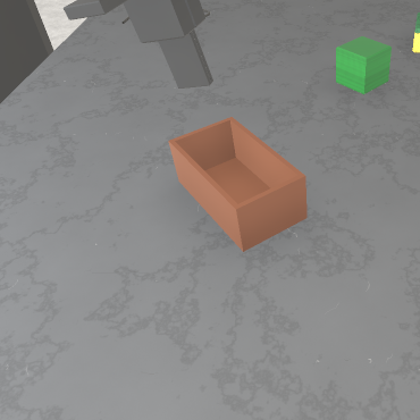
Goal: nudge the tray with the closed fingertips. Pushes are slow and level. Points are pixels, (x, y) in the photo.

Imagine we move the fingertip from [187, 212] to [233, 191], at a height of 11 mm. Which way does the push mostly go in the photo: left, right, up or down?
right

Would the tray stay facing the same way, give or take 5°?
Yes
